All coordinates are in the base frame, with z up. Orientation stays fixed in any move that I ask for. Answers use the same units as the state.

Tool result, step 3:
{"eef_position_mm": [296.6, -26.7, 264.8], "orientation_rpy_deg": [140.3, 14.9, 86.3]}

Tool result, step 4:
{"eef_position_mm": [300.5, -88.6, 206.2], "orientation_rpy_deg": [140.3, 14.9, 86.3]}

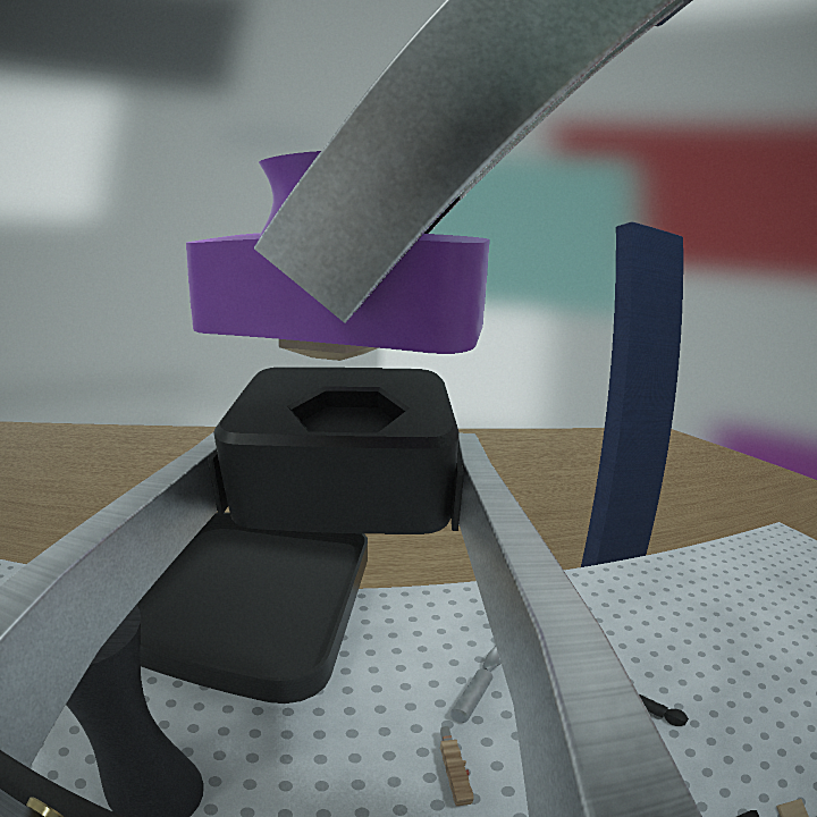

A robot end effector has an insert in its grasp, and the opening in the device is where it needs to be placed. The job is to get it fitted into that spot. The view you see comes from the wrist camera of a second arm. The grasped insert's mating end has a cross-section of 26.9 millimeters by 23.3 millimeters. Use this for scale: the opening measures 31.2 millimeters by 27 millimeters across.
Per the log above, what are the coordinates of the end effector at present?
[300.5, -88.6, 206.2]

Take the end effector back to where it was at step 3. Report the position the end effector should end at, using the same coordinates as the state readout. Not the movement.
[296.6, -26.7, 264.8]
